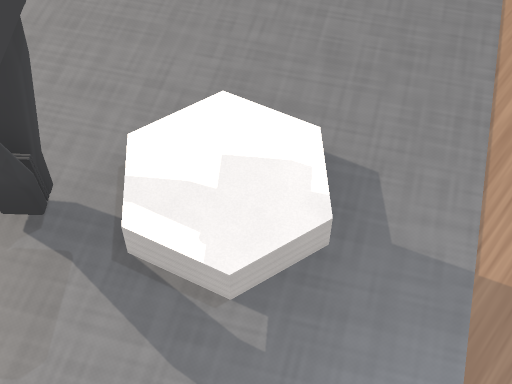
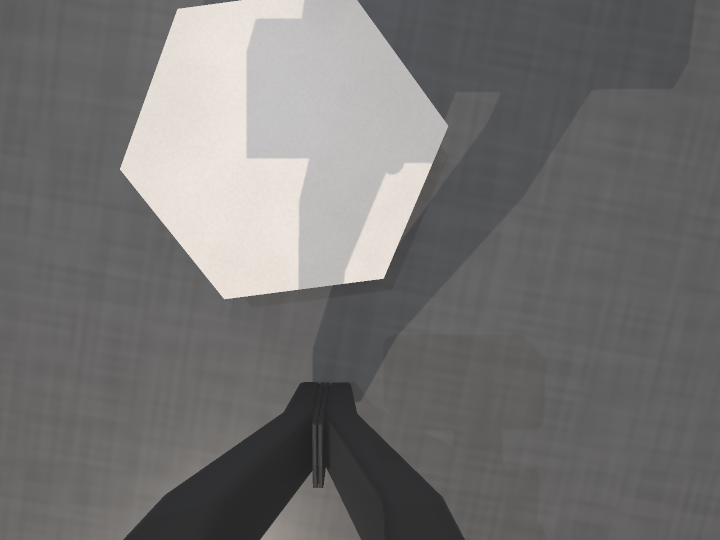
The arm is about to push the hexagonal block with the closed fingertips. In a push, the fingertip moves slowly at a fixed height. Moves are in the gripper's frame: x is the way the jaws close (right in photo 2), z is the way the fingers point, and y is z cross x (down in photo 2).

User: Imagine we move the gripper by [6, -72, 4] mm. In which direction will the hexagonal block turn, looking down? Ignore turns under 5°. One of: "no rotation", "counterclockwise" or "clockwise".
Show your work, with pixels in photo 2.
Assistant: The push goes from [325, 409] to [345, 169].
In photo 2, it goes mostly up.
The center of mass is at [288, 153].
The push's line passes right of the center of mass.
Pushing up, right of the center of mass, turns it counterclockwise.
Answer: counterclockwise
